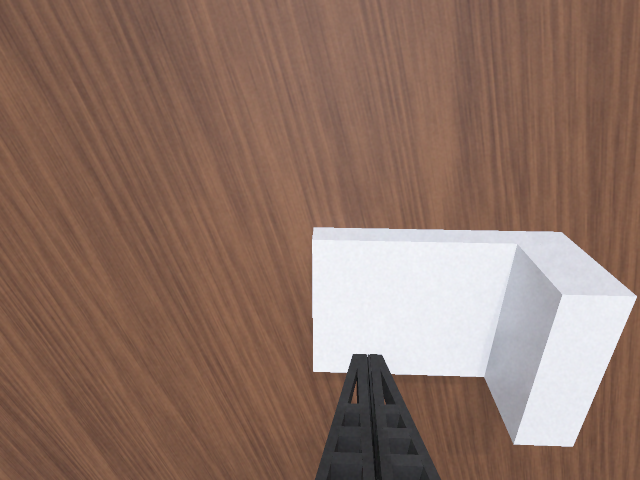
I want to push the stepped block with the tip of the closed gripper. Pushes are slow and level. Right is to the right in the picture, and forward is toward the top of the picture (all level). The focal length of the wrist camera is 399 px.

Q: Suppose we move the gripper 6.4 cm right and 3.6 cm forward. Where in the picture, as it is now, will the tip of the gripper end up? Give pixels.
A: (629, 258)

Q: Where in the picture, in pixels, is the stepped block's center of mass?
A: (470, 320)

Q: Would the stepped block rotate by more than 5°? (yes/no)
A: yes
